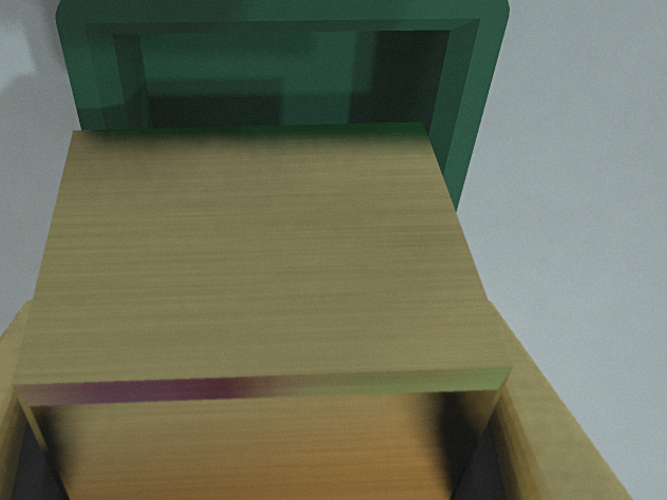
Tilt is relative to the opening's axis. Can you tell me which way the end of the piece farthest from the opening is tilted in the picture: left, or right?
Right
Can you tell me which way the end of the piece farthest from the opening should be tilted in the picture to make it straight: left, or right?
Left
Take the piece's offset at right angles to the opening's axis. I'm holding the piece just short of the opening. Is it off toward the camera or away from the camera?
It's off away from the camera.
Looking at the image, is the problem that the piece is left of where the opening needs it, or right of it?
It's left of it.
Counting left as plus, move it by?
-3.3 mm
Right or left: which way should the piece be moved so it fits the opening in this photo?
right
